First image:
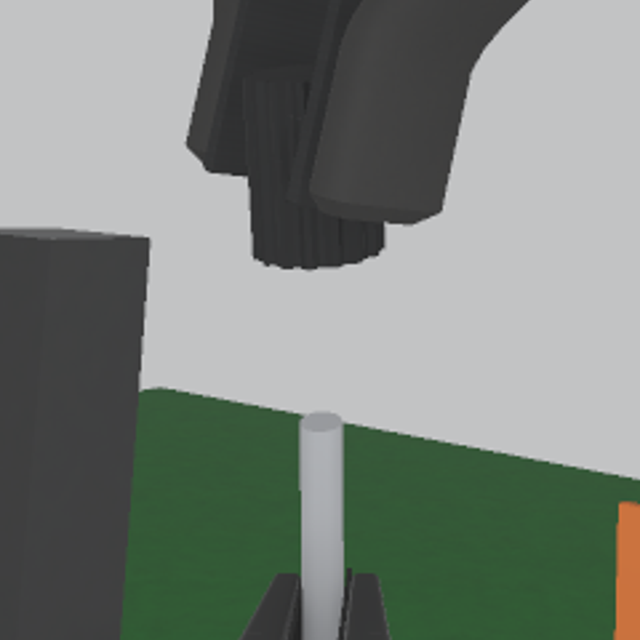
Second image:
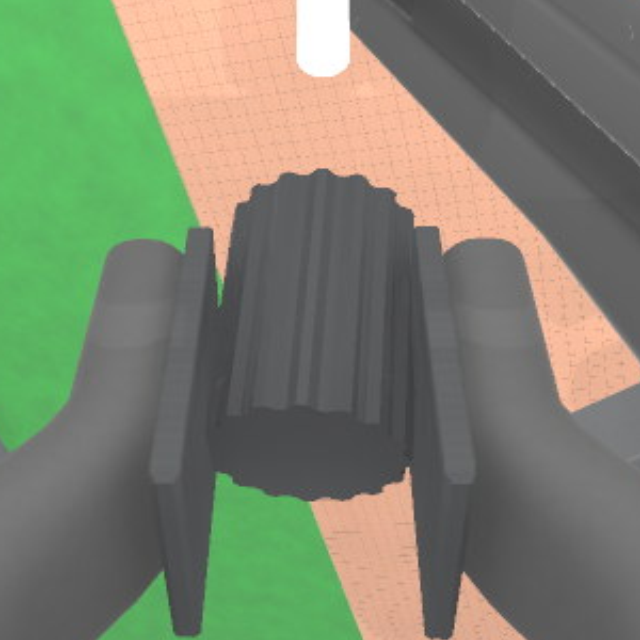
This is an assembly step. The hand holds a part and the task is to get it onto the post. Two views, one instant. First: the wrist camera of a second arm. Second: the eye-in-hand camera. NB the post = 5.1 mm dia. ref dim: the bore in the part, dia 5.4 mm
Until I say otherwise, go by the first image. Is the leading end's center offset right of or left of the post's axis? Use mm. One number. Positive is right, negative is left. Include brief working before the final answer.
Leading end at [319, 250], post at [321, 421]
Gap along the axis ≈ 21.5 mm
Pushed straight on, it lands at [321, 421]
Its miss has a component of 0.0 px right
Scale that way ≈ 8.33 px/mm
Offset = 0.0 / 8.33 = 0.0 mm
So: 0.0
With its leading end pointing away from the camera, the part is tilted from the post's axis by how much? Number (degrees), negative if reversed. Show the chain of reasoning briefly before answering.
If it were straight, the part would be seen about 71° from end-on
It's seen about 74° from end-on
Its tail end leans 74 - 71 = 3° away from the camera, so its leading end points towards the camera
So: -3
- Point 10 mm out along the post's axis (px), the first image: [320, 342]
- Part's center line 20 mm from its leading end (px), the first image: [310, 82]
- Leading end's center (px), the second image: [324, 232]
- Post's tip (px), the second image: [323, 56]
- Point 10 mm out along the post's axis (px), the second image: [323, 132]
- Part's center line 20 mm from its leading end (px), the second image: [306, 443]
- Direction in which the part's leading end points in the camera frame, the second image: [0.09, -0.84, 0.54]
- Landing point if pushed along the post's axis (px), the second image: [323, 56]
